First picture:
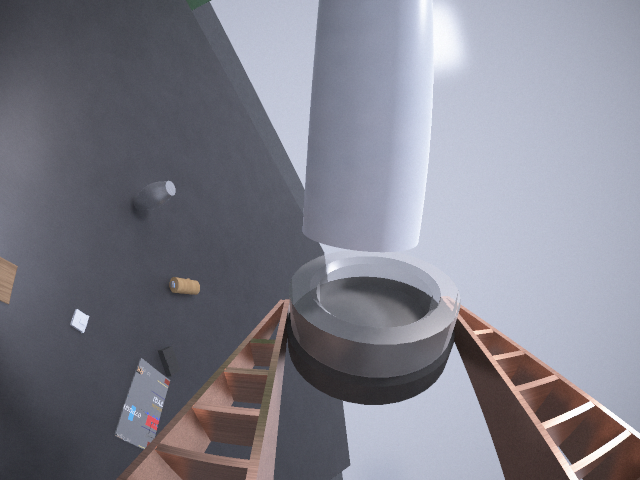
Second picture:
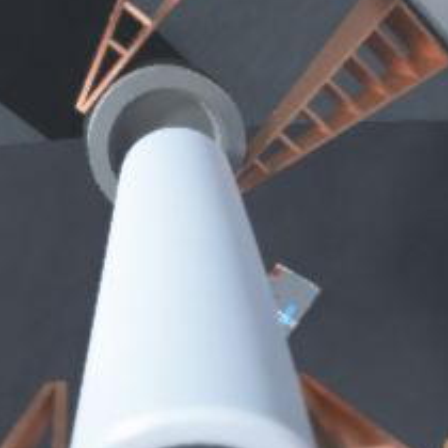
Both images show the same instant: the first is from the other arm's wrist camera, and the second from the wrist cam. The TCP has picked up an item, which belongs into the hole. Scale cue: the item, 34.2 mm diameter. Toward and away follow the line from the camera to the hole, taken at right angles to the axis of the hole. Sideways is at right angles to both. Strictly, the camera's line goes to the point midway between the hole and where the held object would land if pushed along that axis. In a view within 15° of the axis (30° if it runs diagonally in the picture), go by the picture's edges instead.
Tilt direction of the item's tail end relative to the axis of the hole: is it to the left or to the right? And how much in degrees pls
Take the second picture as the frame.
left, 8 degrees
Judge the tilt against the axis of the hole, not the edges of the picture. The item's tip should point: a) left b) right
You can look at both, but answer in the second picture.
a
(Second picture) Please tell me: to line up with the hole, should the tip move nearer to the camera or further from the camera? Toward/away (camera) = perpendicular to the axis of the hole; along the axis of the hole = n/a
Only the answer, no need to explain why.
nearer
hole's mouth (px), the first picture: (376, 285)
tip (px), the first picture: (360, 234)
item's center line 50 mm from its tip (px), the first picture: (373, 65)
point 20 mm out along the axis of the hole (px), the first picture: (381, 222)
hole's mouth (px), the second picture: (168, 147)
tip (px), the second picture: (176, 181)
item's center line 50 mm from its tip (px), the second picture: (181, 252)
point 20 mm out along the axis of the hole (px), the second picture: (178, 163)
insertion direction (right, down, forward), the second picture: [-0.02, -0.39, 0.92]
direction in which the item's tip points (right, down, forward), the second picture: [0.11, -0.44, 0.89]
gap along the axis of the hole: 14.4 mm
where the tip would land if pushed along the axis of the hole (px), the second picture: (169, 169)
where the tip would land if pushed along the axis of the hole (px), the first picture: (357, 276)
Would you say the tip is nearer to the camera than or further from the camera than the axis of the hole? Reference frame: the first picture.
further
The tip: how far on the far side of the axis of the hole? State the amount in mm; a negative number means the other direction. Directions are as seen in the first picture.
+4.4
